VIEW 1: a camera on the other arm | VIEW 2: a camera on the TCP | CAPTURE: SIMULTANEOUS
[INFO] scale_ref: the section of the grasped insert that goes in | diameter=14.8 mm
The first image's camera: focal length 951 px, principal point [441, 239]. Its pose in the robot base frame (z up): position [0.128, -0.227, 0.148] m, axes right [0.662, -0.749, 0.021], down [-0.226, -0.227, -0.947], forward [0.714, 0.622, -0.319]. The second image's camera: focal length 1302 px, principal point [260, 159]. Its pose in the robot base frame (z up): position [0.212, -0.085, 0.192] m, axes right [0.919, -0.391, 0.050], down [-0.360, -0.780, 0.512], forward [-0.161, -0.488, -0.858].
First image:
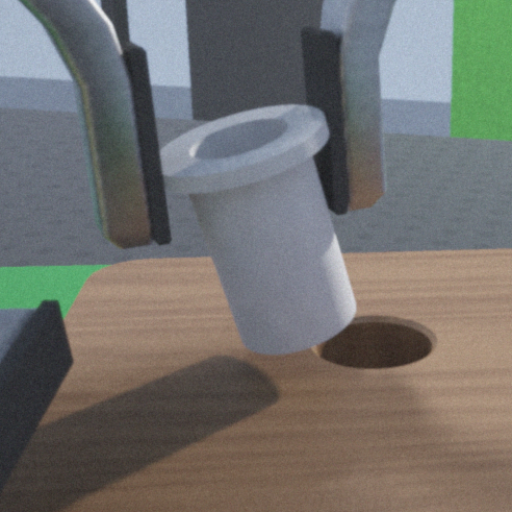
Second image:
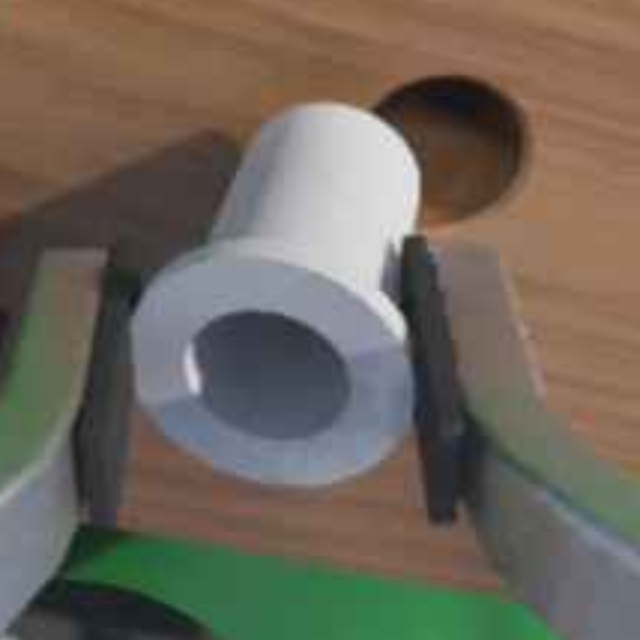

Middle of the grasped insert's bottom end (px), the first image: [298, 320]
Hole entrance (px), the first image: [374, 340]
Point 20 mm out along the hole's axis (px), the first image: [374, 192]
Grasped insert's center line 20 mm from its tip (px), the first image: [251, 175]
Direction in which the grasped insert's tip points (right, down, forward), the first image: [0.21, 0.87, 0.44]
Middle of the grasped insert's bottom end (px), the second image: [330, 181]
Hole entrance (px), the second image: [439, 158]
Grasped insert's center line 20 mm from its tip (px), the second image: [281, 333]
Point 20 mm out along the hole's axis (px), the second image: [484, 297]
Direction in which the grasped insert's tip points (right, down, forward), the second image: [0.22, -0.52, 0.82]
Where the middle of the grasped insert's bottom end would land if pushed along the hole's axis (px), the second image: [325, 155]
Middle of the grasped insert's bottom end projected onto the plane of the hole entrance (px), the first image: [299, 351]

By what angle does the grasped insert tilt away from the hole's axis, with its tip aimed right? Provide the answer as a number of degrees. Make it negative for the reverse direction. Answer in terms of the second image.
15

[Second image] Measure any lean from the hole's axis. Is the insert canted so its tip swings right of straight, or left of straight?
Right

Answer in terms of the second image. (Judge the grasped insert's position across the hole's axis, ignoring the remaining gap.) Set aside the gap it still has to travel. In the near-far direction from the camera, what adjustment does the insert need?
Move it farther from the camera.

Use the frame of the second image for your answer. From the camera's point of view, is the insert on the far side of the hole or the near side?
The near side
